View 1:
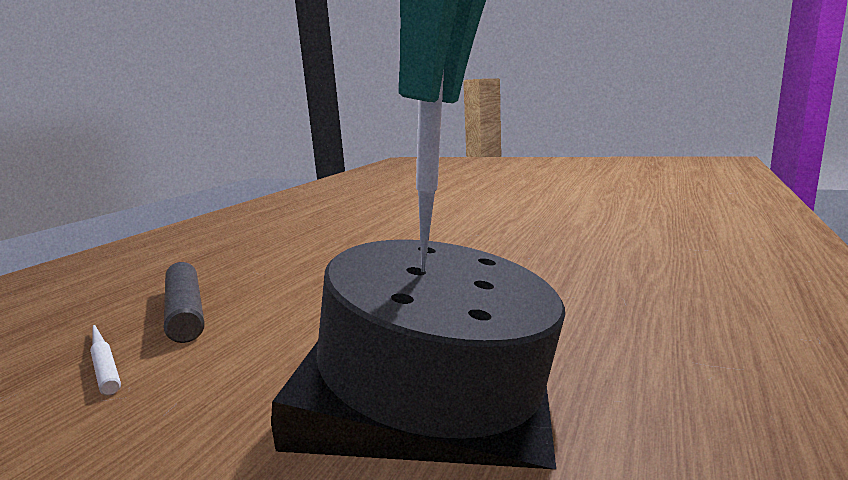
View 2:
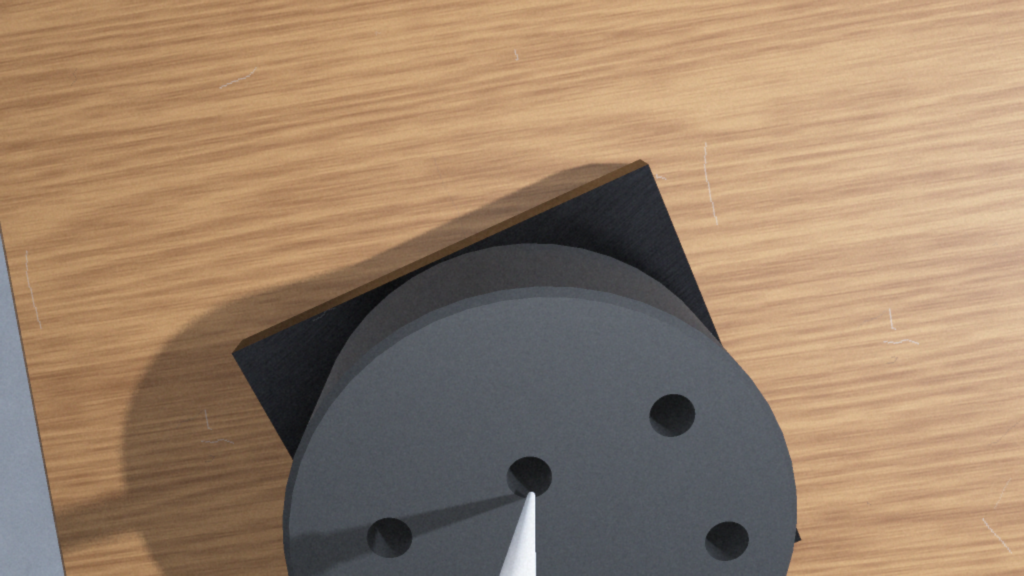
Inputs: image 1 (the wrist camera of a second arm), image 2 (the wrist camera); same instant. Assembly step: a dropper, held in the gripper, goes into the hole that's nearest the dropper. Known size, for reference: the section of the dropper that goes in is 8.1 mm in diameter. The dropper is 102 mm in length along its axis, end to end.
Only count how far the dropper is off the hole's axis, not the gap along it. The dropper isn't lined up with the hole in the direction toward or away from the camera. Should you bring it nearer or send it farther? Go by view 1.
Farther

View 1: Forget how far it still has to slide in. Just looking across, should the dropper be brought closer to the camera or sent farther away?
farther away

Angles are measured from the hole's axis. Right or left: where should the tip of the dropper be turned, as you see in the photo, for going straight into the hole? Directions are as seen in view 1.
left

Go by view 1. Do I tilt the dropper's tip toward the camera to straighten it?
Yes.

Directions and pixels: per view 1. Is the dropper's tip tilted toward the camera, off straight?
No.
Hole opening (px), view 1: (416, 271)
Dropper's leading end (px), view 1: (423, 271)
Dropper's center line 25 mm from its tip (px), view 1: (425, 225)
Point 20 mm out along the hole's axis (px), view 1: (422, 234)
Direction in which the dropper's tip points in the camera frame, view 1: [-0.04, 0.91, 0.41]
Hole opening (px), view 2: (529, 477)
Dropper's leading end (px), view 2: (531, 495)
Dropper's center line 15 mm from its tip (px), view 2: (525, 528)
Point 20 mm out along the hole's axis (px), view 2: (536, 523)
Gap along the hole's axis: 1 mm
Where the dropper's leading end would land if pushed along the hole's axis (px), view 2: (530, 492)
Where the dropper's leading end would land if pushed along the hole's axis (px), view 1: (422, 273)
